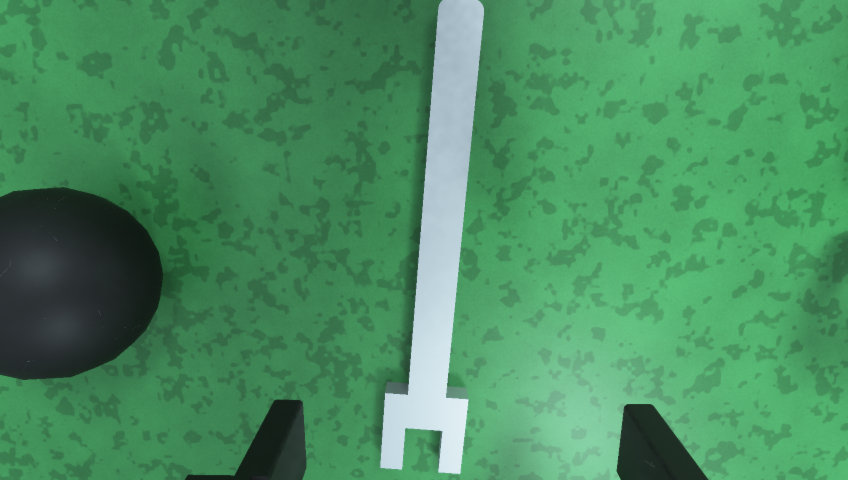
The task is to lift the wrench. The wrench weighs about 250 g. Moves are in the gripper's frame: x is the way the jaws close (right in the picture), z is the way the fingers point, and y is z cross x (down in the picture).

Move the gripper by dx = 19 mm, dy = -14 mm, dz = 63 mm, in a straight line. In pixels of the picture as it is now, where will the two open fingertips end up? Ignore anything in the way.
[388, 306] and [615, 308]

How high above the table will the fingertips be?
8 mm

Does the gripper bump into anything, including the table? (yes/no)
no

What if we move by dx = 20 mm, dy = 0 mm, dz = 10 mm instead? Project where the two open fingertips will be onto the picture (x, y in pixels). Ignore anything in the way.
[377, 416] and [673, 419]
